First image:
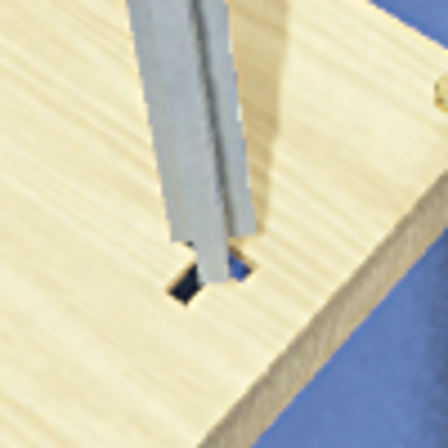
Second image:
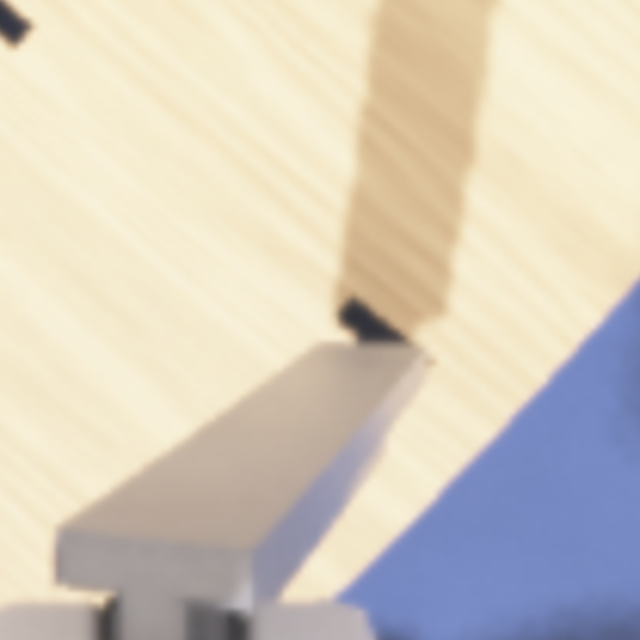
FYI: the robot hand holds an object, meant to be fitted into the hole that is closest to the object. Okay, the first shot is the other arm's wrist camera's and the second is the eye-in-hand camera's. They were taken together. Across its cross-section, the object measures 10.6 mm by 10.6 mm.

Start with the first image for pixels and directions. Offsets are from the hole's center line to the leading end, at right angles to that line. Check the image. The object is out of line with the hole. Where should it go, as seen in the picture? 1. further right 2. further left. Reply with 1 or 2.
2
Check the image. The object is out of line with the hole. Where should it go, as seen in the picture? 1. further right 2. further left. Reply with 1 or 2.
2
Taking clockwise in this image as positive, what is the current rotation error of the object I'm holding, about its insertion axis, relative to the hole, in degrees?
-40°
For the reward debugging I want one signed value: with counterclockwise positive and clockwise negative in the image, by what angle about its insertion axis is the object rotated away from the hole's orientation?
40°
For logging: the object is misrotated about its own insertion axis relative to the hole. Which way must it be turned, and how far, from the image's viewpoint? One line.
clockwise 40 degrees
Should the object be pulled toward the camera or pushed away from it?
pushed
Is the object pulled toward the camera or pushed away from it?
pulled
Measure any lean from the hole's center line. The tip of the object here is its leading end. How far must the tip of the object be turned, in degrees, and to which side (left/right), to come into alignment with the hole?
9 degrees, left
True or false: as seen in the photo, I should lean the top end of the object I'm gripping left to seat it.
False
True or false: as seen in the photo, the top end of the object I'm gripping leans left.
True
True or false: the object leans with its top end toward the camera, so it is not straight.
False
